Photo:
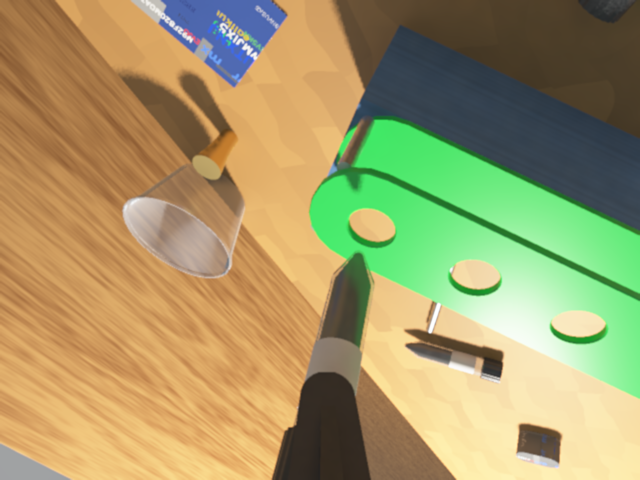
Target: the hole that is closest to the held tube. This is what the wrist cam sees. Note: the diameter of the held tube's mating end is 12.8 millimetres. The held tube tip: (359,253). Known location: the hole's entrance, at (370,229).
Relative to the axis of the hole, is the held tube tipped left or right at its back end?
right
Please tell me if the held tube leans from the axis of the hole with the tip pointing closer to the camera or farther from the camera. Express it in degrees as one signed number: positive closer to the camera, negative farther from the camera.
1
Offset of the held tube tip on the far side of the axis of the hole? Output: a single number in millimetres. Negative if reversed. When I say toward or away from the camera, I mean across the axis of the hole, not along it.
2.1
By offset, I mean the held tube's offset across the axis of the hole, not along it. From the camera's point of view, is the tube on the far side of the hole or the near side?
The far side
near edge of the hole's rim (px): (377,211)
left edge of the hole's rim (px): (347,220)
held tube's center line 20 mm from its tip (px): (347,305)
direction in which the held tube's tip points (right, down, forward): [0.21, -0.69, 0.69]
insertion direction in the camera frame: [0.32, -0.65, 0.69]
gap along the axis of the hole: 9.9 mm
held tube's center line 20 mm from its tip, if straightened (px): (340,302)
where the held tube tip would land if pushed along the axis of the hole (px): (367,232)
